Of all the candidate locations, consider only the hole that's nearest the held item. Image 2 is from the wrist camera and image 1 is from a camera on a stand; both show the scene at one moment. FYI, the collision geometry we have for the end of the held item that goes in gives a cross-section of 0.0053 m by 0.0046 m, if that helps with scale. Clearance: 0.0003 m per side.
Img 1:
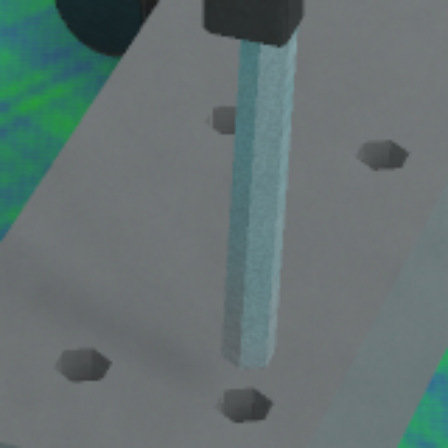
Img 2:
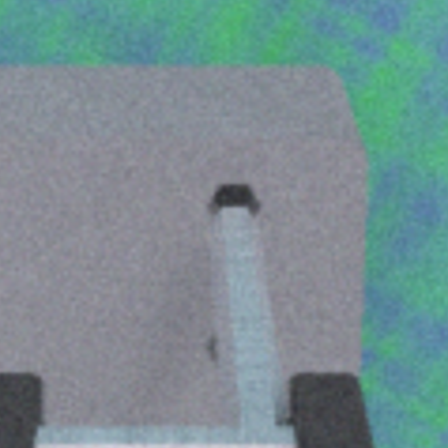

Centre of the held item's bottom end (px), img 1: (247, 356)
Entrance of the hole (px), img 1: (244, 405)
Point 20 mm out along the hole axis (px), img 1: (254, 239)
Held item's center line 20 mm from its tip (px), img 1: (259, 187)
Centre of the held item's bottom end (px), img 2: (233, 226)
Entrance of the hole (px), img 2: (233, 206)
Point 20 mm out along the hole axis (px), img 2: (241, 281)
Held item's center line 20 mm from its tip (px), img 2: (242, 306)
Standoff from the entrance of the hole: 6 mm
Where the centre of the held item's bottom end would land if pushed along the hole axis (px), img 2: (231, 206)
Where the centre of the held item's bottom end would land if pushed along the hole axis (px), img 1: (244, 403)
